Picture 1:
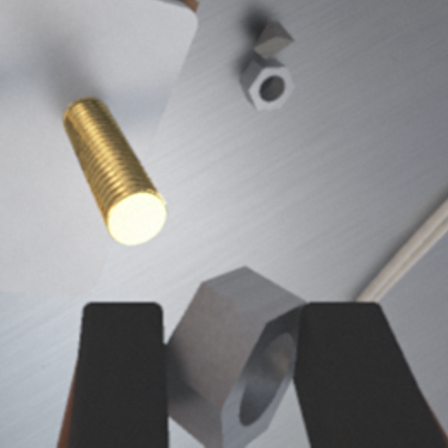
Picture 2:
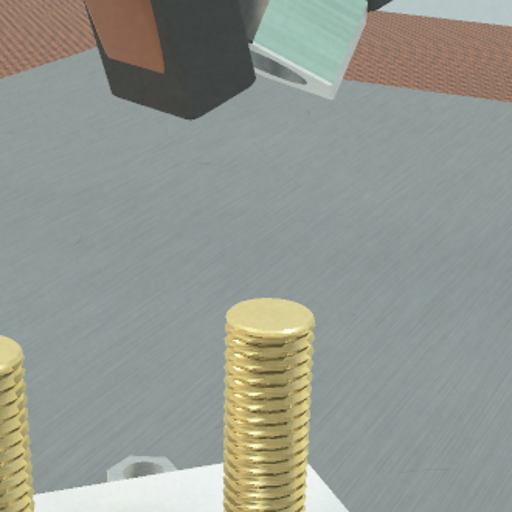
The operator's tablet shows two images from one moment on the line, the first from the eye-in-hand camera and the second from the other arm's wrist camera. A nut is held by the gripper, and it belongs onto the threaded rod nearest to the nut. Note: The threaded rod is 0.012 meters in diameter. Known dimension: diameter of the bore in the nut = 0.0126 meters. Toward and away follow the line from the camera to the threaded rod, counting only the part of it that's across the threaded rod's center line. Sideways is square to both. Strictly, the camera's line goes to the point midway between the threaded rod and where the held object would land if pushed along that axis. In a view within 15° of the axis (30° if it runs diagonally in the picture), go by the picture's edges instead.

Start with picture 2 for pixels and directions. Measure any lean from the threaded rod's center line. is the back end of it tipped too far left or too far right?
right

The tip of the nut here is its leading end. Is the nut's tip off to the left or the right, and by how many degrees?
The left, 21°

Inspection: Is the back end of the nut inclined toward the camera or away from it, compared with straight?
The back end is inclined 20° away from the camera.

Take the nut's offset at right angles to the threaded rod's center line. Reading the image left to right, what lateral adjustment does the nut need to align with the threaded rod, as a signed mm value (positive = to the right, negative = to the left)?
+2 mm

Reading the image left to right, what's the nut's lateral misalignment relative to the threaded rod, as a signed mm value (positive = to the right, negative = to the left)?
-2 mm

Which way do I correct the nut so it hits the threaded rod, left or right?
right

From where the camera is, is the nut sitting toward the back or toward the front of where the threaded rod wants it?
back

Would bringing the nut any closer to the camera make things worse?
No

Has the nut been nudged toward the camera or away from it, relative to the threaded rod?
Away from it
